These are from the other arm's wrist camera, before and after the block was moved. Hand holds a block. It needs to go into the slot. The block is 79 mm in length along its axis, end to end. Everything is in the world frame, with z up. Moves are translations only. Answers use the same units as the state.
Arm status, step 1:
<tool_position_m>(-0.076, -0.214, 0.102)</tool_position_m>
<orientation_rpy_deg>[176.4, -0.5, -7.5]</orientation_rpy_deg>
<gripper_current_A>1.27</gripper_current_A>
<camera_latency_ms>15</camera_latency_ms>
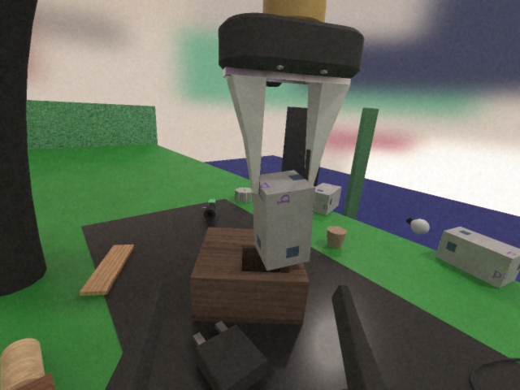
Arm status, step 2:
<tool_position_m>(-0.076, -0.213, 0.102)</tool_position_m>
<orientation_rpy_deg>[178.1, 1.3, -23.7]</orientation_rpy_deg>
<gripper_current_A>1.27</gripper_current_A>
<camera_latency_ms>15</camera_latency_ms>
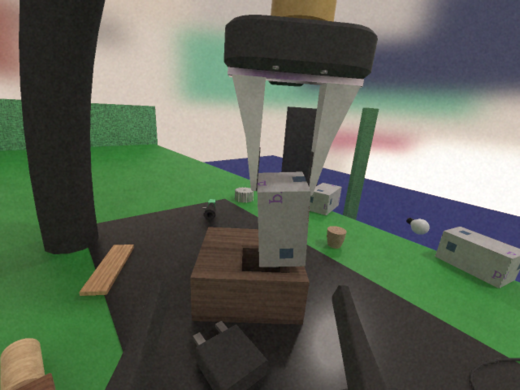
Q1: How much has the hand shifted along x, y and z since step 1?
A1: (0.000, 0.001, 0.000)
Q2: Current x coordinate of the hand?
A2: -0.076
